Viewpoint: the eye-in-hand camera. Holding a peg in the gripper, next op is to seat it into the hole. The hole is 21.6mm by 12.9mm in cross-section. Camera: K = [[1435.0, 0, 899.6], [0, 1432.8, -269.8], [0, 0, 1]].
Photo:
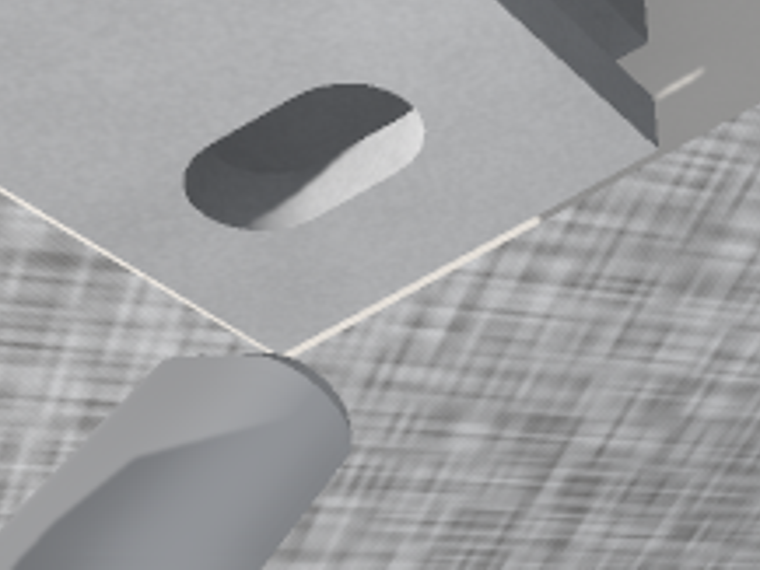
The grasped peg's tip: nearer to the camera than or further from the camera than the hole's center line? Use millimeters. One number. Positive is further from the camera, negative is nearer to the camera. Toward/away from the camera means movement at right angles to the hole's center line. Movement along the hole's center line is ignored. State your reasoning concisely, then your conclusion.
Tip at (262, 396), hole at (305, 159)
Gap along the axis ≈ 23.1 mm
Pushed straight in, it lands at (302, 150)
Its miss has a component of 8.9 px nearer to the camera
Scale that way ≈ 7.97 px/mm
Offset = 8.9 / 7.97 = 1.1 mm
So: -1.1

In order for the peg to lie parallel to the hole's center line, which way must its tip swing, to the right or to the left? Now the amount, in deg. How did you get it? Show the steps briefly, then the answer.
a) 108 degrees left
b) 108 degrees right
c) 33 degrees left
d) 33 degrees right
Tip at (262, 396)
10 mm back along its center line: (156, 518)
If it were straight, that would be at (240, 532)
The difference has a component of 86.7 px to the left
At about 16.16 px/mm, that's 86.7 / 16.16 = 5.4 mm
Its back end leans asin(5.4 / 10) = 33° that way, so its tip points to the right
So: c
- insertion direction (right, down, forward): [-0.21, -0.55, 0.81]
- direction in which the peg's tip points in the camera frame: [0.35, -0.44, 0.83]
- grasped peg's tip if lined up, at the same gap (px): (265, 405)
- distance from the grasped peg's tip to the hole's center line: 1.2 mm
